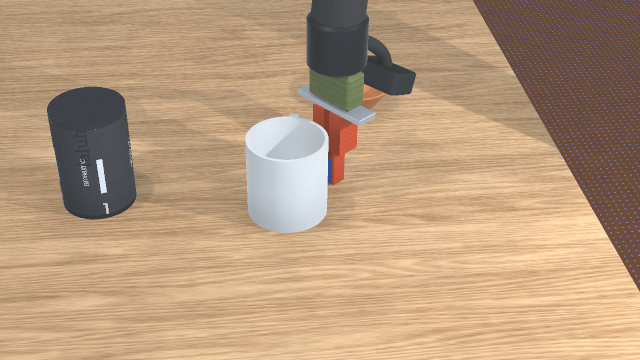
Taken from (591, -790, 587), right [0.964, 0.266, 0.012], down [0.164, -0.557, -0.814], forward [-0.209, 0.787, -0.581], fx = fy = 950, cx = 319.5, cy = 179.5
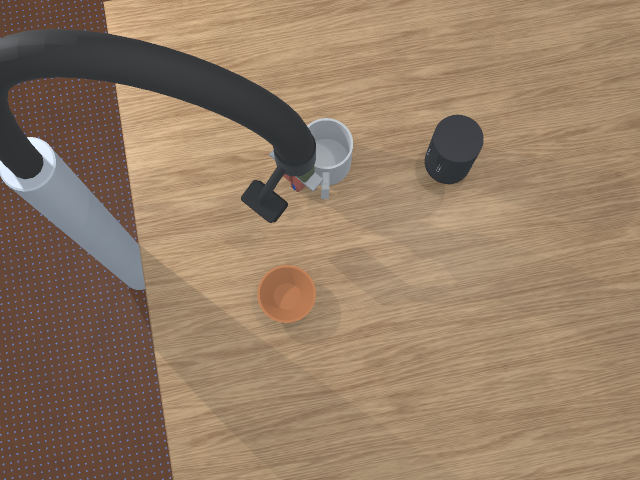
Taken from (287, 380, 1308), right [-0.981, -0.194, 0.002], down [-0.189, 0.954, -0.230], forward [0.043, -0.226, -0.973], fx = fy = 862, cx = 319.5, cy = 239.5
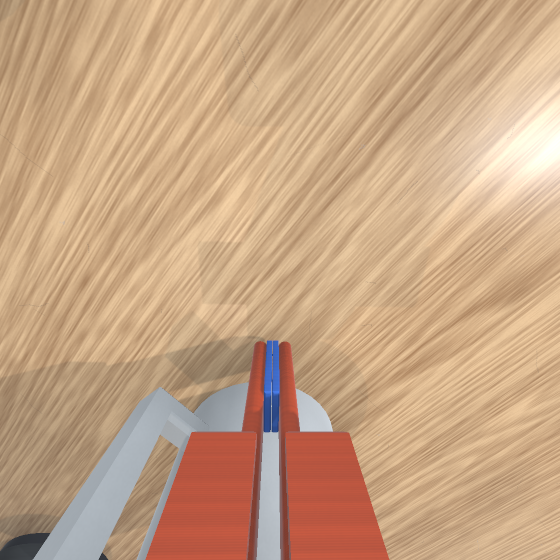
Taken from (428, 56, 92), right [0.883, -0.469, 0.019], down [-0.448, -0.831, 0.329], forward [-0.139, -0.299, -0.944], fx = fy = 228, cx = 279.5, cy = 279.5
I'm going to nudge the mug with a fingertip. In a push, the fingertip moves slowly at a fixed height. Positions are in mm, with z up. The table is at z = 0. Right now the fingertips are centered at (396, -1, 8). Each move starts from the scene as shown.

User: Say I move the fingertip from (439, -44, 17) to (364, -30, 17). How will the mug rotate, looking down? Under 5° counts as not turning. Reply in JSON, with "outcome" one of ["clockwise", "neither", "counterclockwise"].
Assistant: {"outcome": "counterclockwise"}

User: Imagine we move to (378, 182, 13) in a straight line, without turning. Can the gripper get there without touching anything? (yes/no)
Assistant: no

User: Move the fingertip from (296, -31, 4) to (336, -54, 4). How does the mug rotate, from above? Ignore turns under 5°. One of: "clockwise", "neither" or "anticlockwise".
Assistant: anticlockwise

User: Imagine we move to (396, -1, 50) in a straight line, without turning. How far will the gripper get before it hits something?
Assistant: All the way

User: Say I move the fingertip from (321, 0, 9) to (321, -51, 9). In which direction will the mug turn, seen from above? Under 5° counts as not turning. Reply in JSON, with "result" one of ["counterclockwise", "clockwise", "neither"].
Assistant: {"result": "counterclockwise"}

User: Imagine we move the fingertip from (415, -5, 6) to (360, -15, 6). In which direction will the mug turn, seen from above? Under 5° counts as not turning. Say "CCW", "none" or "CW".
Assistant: CCW
